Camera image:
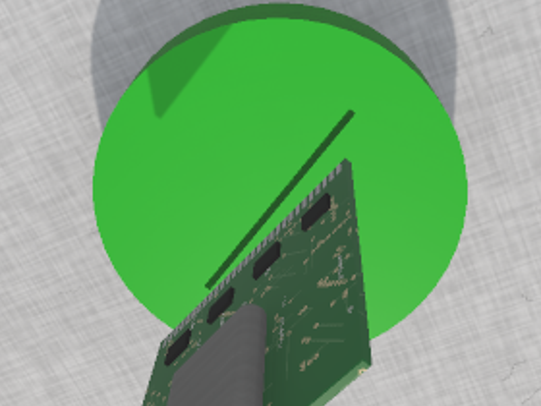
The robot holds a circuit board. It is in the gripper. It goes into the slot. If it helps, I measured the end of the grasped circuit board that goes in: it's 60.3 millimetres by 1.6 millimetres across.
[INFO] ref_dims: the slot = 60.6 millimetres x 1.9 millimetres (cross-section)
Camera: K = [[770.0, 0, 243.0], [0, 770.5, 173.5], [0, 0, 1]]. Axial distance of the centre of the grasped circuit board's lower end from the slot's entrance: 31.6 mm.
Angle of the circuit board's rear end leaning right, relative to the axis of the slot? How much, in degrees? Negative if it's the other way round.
-2
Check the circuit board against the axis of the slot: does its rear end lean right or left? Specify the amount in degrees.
2° left
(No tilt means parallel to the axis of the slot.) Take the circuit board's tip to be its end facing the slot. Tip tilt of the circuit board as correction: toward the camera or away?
As correction, the tip should be tilted 2° away from the camera.
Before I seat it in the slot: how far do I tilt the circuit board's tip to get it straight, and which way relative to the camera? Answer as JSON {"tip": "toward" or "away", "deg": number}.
{"tip": "away", "deg": 2}
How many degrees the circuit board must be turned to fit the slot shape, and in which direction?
4° counterclockwise
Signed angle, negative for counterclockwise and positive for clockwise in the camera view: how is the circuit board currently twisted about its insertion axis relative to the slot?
4°
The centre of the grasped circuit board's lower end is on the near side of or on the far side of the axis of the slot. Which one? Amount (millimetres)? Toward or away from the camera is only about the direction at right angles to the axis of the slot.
1.6 mm to the near side
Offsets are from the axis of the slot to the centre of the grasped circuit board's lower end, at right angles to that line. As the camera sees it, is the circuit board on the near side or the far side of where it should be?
the near side
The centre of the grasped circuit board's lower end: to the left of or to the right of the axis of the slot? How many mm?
5.0 mm left
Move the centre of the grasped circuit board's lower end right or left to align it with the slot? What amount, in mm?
5.0 mm right
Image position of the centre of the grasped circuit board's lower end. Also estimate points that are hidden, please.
[249, 258]
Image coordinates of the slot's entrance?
[275, 204]
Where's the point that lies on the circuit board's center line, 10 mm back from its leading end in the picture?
[245, 283]
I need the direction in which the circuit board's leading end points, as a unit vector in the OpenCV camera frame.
[0.09, -0.41, 0.91]
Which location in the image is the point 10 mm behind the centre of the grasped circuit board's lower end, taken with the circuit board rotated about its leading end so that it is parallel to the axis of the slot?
[247, 282]
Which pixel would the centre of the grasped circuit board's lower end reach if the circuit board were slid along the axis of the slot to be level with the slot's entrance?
[256, 196]
